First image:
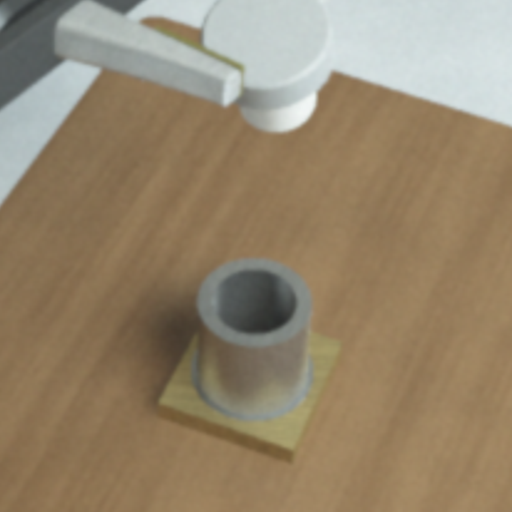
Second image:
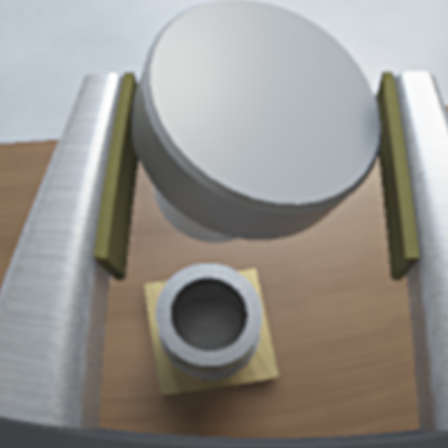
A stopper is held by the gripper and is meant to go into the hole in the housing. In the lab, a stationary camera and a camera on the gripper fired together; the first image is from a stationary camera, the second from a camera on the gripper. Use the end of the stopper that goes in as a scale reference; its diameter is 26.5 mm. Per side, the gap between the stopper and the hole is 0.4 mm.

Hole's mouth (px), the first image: (254, 301)
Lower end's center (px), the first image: (277, 99)
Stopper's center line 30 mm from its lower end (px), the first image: (267, 39)
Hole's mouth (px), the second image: (209, 313)
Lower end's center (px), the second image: (209, 188)
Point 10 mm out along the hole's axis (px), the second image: (208, 307)
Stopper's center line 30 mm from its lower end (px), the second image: (262, 105)
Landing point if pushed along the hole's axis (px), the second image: (210, 299)
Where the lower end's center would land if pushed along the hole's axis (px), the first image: (267, 309)
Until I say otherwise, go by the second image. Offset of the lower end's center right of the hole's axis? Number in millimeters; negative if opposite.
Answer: 0
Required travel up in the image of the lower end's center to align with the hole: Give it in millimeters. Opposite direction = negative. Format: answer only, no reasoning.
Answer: -5
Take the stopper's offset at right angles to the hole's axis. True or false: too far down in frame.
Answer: False
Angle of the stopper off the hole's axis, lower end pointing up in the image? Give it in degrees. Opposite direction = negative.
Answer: -1
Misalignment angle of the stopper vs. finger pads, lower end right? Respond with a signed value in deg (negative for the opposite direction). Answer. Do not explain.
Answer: -21
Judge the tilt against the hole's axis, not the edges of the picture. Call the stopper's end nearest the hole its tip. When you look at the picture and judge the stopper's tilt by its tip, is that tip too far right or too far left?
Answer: The tip is too far left.
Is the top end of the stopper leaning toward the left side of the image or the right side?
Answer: Right side
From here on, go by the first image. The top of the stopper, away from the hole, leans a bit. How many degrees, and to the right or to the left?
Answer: 7° to the left
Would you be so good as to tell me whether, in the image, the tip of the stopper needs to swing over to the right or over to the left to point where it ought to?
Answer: It needs to swing 7° over to the left.
